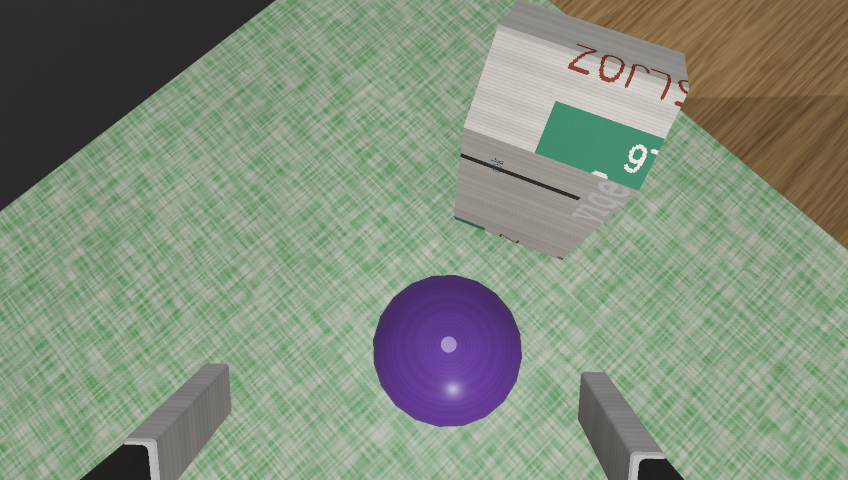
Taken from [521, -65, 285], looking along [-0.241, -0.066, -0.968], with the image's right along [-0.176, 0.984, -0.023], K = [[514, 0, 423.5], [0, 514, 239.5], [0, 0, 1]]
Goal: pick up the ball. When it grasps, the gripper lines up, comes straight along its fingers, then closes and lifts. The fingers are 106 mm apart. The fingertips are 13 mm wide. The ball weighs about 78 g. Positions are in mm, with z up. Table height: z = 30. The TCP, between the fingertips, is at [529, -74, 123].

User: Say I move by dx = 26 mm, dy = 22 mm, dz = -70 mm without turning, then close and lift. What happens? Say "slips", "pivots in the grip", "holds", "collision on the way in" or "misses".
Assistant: misses

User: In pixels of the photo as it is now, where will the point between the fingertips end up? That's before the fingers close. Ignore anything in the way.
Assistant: [454, 458]

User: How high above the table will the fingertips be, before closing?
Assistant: 22 mm
